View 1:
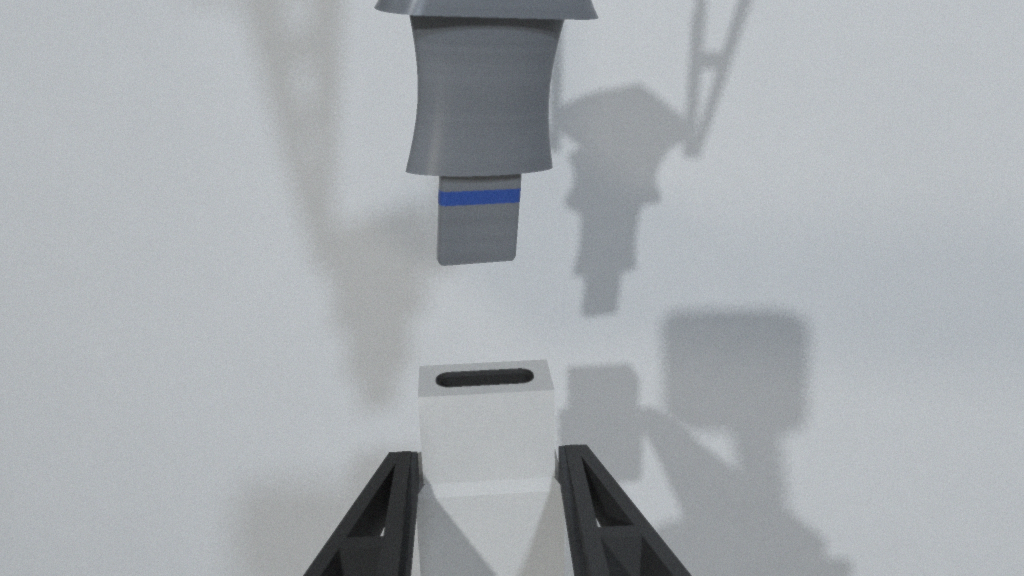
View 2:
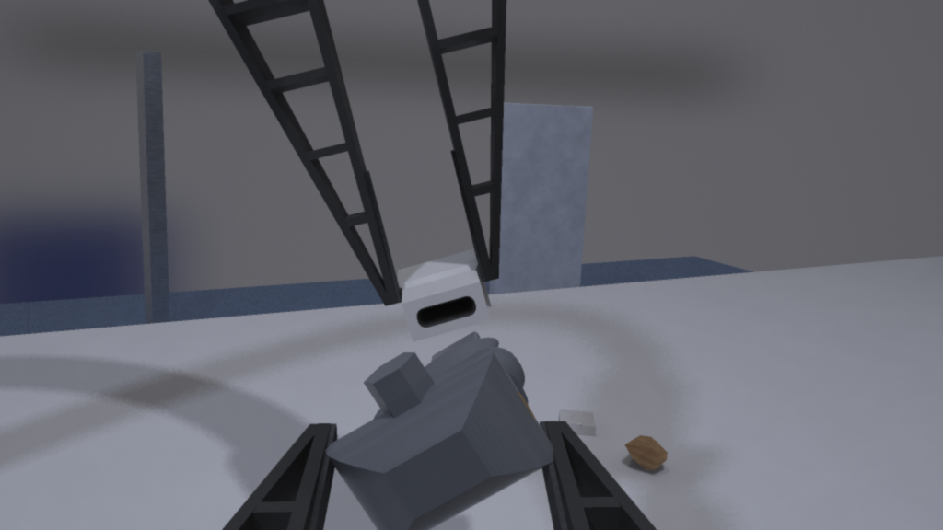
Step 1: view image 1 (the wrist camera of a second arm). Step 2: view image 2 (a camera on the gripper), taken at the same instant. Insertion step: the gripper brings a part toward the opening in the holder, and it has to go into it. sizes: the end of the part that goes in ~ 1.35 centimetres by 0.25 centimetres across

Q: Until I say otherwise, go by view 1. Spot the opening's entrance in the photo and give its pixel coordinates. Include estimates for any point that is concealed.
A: [484, 377]

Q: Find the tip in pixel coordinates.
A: [476, 260]

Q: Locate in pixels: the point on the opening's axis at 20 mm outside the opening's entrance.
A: [481, 266]

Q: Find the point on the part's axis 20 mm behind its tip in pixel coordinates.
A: [482, 141]

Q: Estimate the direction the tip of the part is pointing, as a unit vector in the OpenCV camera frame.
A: [-0.06, 0.92, 0.39]

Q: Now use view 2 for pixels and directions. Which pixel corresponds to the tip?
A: [456, 347]

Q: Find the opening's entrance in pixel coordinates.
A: [446, 312]

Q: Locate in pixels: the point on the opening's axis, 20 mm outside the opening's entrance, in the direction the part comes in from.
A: [449, 332]

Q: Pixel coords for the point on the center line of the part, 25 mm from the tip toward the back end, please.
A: [451, 379]

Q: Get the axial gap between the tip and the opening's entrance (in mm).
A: 19.5

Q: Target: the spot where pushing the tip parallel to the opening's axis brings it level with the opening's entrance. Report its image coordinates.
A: [452, 325]

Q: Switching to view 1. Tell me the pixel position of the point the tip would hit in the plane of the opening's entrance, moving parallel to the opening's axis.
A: [480, 366]

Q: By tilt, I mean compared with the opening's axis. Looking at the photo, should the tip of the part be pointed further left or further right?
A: It should be pointed further right.

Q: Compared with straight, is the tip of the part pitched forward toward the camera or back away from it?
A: The tip is pitched back away from the camera.

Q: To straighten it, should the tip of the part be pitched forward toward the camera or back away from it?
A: The tip should be pitched forward toward the camera.

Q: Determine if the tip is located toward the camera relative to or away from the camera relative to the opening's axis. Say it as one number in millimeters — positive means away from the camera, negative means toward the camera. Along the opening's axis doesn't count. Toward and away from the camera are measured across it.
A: 4.3

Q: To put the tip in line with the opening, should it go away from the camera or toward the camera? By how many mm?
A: 4.3 mm toward

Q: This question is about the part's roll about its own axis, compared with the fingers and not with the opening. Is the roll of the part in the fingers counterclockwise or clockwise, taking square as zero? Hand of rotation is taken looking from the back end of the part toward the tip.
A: counterclockwise

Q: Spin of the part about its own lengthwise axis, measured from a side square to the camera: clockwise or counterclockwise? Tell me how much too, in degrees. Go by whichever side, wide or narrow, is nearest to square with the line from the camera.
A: 19° counterclockwise

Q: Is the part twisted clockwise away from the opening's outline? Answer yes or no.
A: No

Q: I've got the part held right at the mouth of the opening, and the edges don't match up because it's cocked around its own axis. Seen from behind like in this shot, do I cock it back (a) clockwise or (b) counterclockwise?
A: a

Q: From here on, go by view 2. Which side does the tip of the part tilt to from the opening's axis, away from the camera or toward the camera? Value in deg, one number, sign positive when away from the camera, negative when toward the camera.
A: 1
